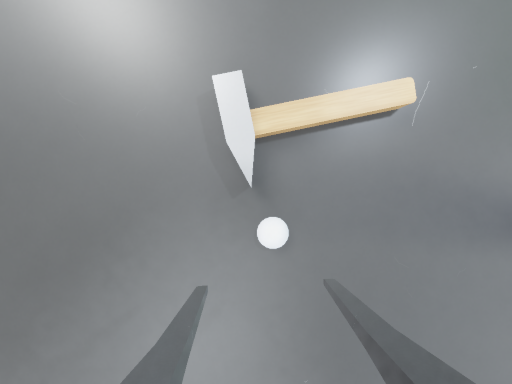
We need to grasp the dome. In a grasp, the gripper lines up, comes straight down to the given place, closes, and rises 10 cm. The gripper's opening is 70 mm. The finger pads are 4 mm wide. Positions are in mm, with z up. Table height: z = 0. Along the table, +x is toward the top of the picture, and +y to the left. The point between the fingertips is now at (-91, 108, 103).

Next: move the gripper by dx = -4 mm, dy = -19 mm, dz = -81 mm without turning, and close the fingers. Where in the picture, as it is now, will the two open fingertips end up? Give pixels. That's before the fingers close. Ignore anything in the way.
(241, 249) and (314, 245)

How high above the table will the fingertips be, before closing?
22 mm

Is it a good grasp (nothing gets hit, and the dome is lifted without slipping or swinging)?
No

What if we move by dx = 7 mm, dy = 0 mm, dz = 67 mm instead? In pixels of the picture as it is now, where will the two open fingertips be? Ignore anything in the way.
(172, 373) and (394, 357)

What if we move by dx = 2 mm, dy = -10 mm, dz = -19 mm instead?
(227, 270) and (328, 265)
